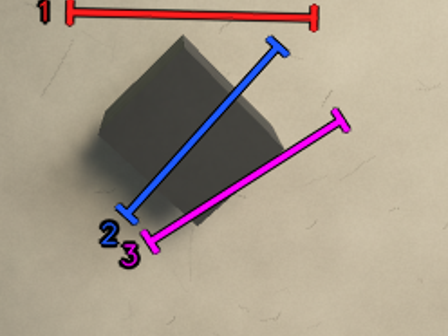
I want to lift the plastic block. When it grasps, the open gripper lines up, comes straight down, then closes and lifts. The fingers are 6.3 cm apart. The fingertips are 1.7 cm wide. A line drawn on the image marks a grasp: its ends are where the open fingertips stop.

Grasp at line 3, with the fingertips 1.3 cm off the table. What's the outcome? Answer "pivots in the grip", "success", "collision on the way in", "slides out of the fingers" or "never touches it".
success
